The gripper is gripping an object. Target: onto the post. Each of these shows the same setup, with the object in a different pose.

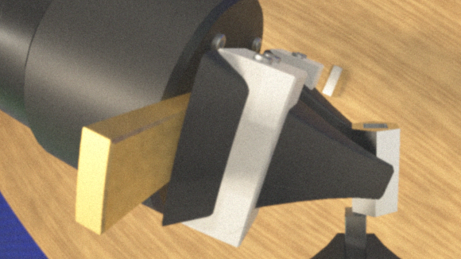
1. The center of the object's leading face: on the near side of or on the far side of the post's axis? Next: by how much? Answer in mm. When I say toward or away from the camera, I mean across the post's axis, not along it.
Far side, 2.2 mm
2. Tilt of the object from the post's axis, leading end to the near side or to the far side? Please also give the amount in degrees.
Near side, 3°
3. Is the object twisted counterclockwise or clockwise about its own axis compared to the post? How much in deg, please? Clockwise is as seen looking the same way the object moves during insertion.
0°
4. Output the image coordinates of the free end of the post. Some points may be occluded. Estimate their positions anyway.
(355, 211)

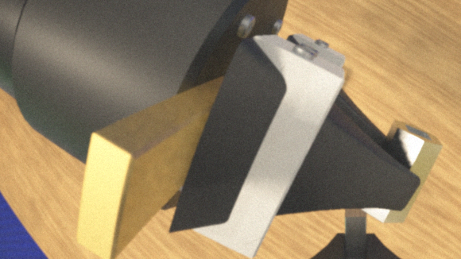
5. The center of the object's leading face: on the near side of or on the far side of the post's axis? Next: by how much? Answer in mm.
Near side, 3.5 mm
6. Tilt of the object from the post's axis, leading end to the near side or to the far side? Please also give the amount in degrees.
0°
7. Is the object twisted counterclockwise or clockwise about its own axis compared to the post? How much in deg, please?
Counterclockwise, 1°
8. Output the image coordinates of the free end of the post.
(355, 211)
